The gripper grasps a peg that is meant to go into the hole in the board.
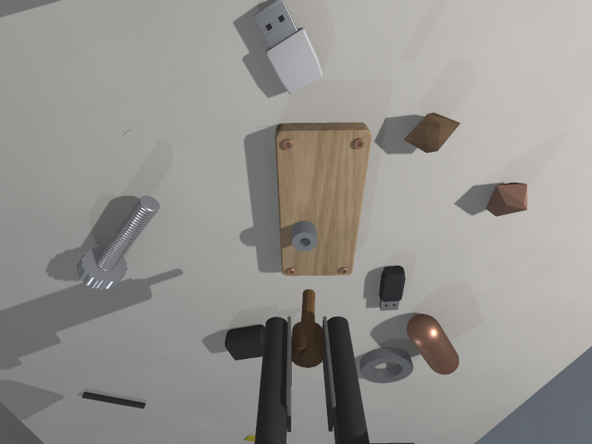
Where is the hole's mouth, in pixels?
(304, 242)
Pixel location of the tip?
(308, 293)
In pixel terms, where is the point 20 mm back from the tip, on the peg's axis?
(307, 331)
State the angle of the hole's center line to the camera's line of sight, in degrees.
41
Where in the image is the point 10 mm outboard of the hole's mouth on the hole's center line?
(305, 256)
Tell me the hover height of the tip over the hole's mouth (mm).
29
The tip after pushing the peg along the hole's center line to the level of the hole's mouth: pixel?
(306, 248)
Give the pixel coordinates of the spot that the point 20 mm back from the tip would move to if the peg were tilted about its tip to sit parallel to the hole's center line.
(311, 334)
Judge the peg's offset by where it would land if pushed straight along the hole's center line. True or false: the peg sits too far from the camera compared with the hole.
True
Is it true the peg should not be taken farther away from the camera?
Yes
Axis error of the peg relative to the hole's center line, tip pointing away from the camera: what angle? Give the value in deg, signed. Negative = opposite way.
5
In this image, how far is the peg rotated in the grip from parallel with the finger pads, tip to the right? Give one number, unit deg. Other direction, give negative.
4
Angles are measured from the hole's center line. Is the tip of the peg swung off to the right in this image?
Yes.
